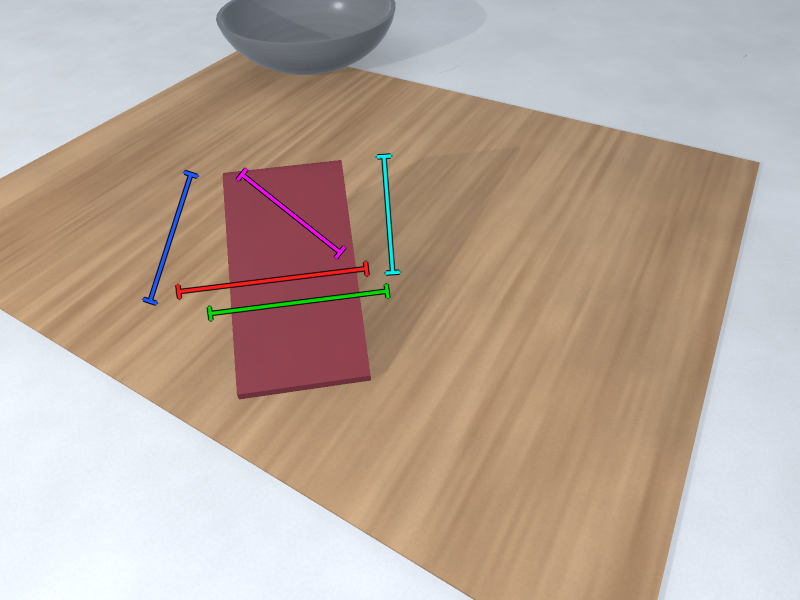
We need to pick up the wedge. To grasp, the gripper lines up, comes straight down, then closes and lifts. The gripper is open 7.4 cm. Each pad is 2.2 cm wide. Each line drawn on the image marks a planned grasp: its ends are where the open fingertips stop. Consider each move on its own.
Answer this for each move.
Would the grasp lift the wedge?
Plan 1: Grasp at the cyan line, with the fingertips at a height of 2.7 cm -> No
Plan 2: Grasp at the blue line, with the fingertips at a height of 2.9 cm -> No
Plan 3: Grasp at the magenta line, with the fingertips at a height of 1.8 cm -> No
